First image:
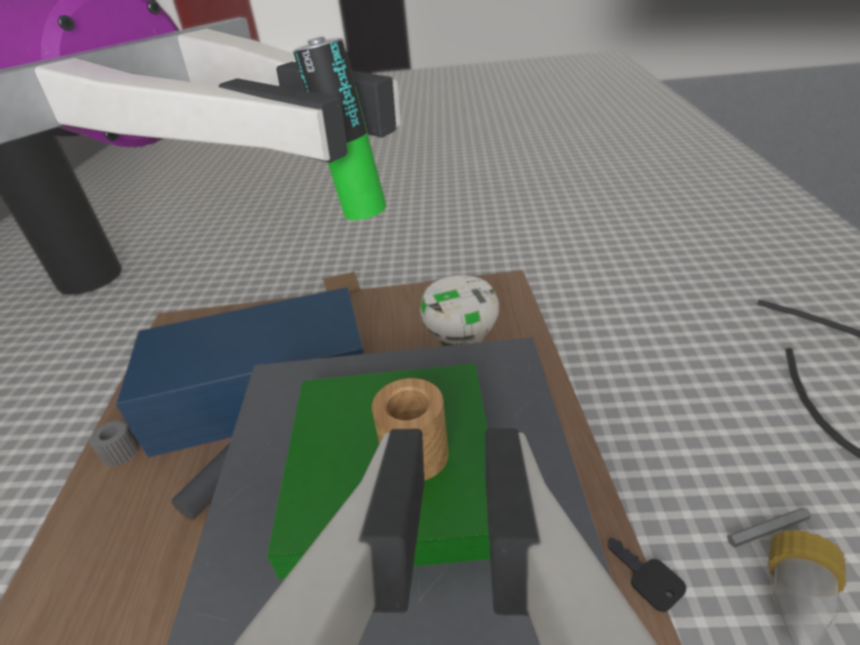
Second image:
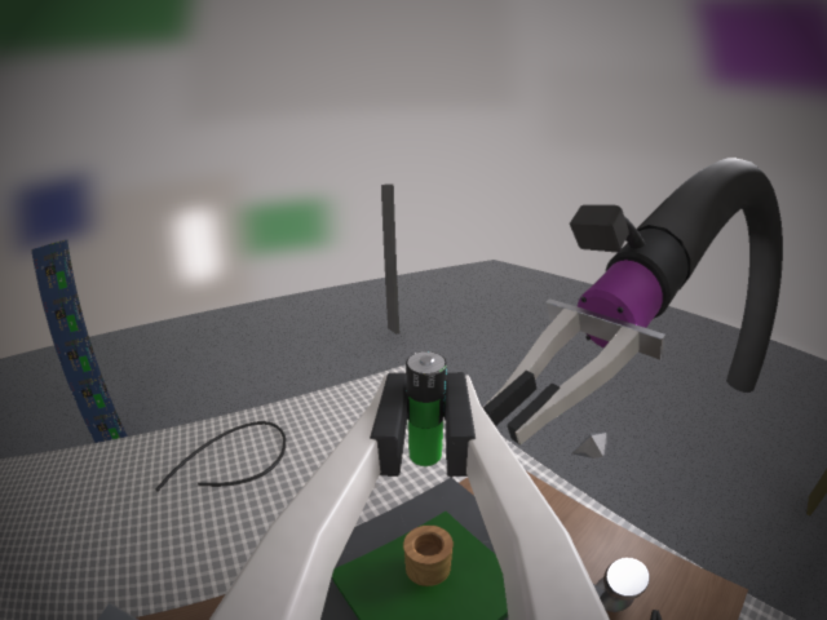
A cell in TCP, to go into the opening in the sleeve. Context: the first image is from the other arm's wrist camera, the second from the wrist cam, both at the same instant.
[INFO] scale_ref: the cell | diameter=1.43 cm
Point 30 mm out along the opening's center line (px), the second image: (428, 515)
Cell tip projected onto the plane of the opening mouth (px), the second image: (425, 552)
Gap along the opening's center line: 83.6 mm
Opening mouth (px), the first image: (407, 403)
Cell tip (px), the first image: (365, 211)
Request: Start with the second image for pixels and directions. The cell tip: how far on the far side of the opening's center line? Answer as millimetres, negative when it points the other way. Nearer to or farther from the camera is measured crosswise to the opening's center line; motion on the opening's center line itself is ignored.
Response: -6.2
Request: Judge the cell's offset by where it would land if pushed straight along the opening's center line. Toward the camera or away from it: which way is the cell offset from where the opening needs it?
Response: Toward
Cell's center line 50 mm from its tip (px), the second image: (426, 362)
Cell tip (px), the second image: (425, 454)
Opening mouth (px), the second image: (428, 543)
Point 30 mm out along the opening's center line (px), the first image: (398, 346)
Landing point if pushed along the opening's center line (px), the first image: (397, 395)
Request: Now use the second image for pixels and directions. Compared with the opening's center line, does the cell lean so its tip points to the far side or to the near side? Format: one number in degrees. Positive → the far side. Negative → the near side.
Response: 7
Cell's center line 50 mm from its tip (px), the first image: (317, 43)
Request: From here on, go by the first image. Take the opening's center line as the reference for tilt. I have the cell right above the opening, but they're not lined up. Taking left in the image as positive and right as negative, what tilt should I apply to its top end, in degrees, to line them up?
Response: -6°
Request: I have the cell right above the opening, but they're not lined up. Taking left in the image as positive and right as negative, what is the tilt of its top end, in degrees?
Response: 6°
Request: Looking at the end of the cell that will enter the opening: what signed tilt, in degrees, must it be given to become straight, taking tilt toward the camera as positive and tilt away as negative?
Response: -4°
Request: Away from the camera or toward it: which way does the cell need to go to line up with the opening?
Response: toward
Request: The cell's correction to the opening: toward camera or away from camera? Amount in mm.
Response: Toward camera, 5.2 mm.
